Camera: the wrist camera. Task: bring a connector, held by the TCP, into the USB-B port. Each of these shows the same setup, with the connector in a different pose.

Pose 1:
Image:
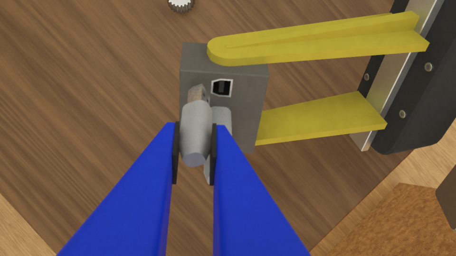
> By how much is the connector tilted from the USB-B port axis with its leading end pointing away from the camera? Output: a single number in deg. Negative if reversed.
0
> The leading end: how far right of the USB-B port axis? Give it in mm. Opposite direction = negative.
-10
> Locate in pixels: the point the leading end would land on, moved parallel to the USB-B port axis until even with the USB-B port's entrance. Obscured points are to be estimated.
[199, 85]
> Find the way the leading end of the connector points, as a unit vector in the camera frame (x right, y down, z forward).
[-0.01, -0.69, 0.72]

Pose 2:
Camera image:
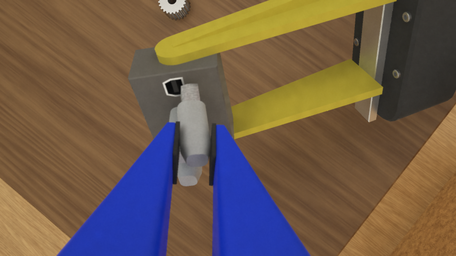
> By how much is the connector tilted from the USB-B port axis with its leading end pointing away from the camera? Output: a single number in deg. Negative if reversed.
-1
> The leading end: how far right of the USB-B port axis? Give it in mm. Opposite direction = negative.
6
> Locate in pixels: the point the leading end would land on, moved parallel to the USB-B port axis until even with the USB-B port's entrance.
[189, 85]
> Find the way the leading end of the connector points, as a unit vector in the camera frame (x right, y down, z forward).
[-0.15, -0.72, 0.68]

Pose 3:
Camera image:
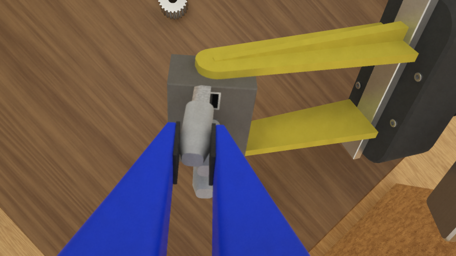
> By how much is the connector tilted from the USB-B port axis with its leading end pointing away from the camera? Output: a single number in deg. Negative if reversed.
0
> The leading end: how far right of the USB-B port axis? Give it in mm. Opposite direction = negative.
-3
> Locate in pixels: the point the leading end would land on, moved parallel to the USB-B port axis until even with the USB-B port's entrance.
[202, 91]
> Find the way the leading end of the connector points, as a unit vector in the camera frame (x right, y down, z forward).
[0.04, -0.69, 0.72]
